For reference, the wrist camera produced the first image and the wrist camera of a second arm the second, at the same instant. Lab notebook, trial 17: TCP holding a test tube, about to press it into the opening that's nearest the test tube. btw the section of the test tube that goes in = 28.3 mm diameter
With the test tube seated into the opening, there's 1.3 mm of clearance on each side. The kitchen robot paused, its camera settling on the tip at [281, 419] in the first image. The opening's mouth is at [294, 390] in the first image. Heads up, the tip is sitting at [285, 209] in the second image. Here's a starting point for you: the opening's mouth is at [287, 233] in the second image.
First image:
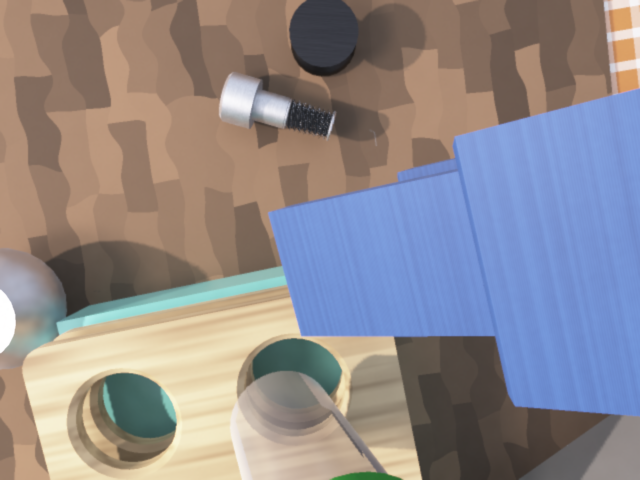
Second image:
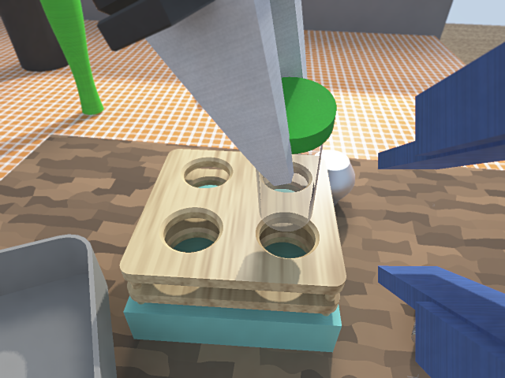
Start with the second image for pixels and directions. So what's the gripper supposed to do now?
Swing the test tube's rear end 15° further from the camera, pivoting on its tip. Move the test tube 2.5 mm to the right and 3.3 mm nearer to the camera. Then guide it straight in.
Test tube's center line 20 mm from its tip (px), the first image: [297, 453]
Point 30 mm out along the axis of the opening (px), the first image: [289, 433]
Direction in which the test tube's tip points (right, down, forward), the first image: [-0.26, -0.10, 0.96]
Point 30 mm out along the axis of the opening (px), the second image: [292, 191]
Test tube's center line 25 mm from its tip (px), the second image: [286, 179]
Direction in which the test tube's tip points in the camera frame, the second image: [0.06, 0.59, 0.80]
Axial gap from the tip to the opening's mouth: 15.1 mm
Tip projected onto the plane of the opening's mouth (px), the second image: [283, 229]
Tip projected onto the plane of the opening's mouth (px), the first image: [284, 399]
